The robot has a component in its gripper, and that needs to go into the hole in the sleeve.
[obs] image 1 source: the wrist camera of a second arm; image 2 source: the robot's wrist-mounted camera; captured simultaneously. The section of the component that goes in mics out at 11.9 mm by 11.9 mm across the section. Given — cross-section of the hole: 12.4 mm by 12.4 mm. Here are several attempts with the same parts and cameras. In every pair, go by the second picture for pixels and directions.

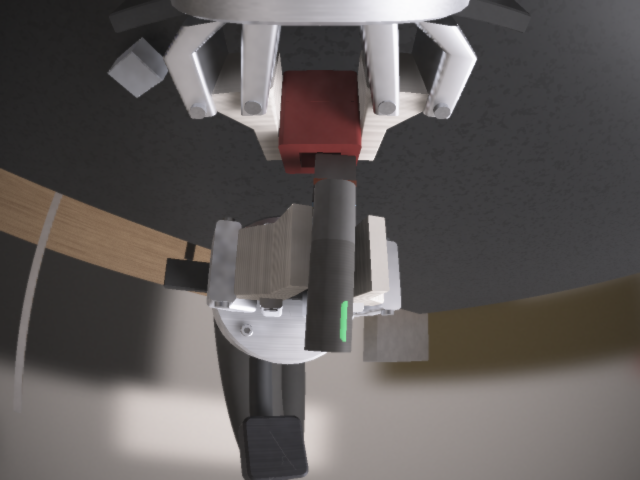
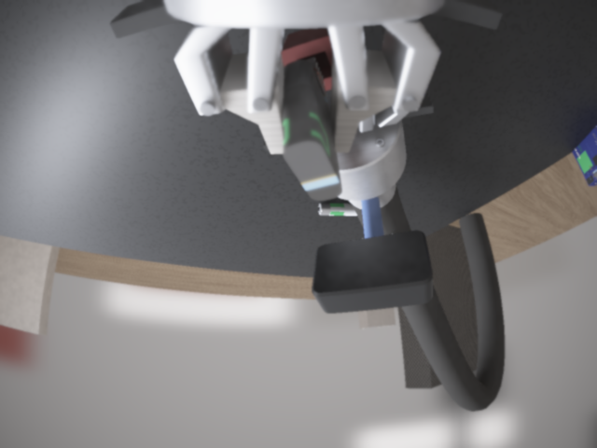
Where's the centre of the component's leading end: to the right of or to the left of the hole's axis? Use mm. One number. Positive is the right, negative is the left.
-4.1

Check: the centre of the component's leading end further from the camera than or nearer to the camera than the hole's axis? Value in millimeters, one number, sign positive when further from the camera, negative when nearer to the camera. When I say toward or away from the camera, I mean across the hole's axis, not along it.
2.1

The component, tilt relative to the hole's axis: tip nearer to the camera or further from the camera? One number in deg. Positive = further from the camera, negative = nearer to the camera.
-8

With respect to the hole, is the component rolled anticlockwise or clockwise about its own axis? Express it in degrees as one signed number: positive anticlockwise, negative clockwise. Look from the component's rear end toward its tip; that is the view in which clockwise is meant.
0

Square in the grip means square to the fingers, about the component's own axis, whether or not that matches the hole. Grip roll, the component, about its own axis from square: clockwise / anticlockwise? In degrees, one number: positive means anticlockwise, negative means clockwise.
19

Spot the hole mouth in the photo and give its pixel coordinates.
(315, 67)

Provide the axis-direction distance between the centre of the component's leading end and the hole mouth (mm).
1.5 mm

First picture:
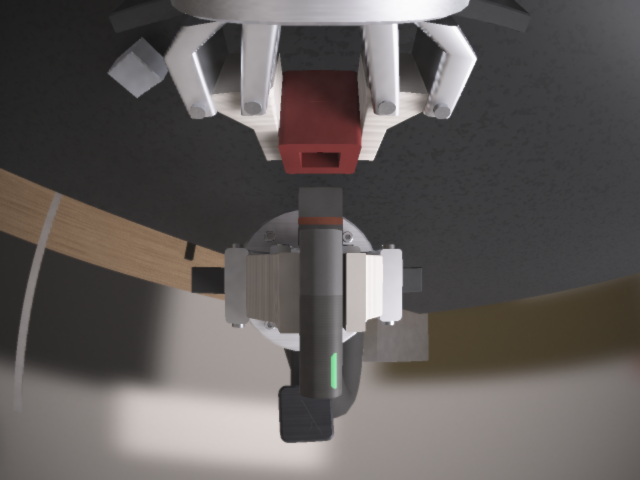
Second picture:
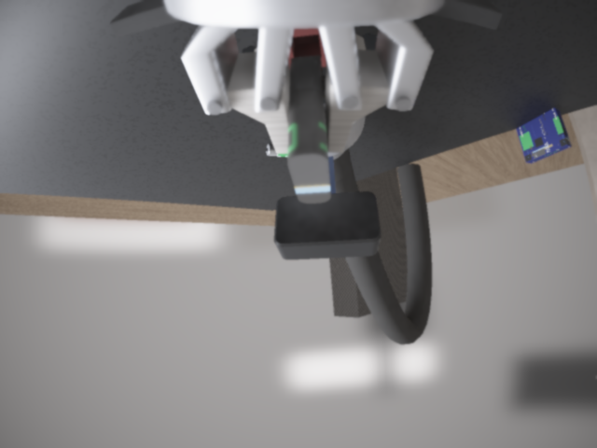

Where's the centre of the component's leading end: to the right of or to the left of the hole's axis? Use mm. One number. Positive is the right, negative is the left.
0.2

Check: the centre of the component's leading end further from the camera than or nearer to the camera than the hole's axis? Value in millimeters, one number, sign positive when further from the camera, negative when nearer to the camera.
2.6

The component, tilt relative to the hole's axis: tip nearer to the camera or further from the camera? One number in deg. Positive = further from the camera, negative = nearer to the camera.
0

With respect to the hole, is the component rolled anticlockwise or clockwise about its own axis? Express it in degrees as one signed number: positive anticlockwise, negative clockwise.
-1

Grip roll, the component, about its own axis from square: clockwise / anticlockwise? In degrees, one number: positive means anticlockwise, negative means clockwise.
5

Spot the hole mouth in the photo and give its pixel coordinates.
(306, 47)

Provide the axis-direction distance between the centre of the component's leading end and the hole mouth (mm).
11.5 mm

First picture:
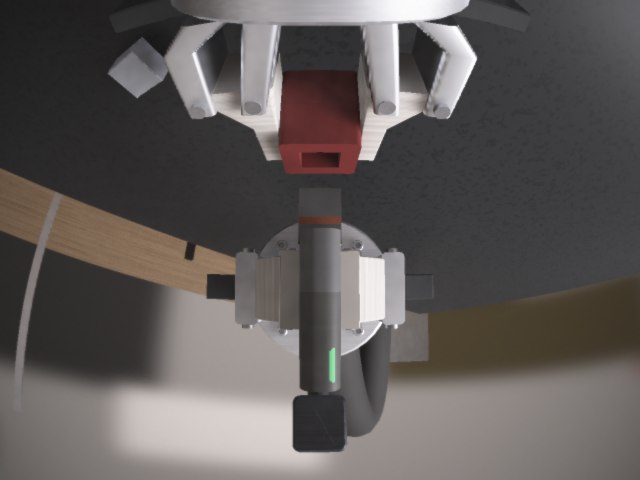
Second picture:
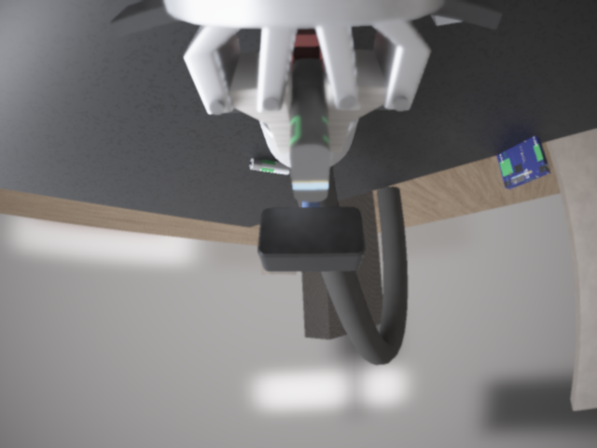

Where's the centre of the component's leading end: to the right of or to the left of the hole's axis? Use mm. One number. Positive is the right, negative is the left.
0.0

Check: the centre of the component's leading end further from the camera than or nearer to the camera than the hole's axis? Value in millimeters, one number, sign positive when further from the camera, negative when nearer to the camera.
0.0

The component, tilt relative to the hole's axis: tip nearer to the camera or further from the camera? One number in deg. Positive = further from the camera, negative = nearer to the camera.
0

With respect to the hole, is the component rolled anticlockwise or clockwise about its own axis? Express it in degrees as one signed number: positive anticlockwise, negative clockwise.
0

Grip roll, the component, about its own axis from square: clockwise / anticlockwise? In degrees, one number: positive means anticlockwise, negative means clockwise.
0

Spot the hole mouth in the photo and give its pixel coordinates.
(307, 57)

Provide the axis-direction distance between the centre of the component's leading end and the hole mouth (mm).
10.7 mm

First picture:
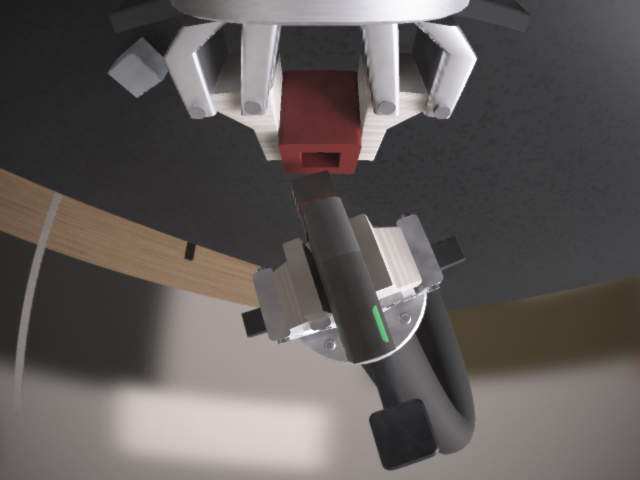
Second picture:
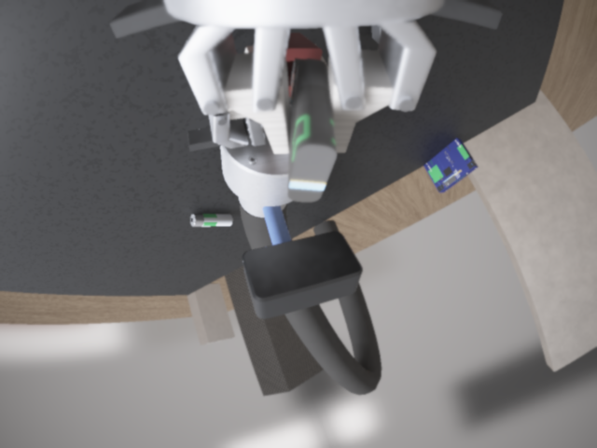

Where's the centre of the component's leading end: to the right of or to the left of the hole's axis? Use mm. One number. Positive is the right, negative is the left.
3.6

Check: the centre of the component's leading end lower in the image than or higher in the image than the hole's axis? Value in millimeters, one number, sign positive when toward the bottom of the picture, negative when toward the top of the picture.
-3.6

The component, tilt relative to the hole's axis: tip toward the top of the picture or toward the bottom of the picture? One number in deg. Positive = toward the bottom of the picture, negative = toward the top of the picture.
-10

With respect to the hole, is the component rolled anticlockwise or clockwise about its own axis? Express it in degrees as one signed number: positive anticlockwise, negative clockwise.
-1

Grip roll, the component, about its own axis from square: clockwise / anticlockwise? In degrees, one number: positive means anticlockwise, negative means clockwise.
-10

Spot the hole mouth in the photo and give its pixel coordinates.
(294, 73)

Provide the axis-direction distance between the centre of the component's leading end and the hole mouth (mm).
6.7 mm
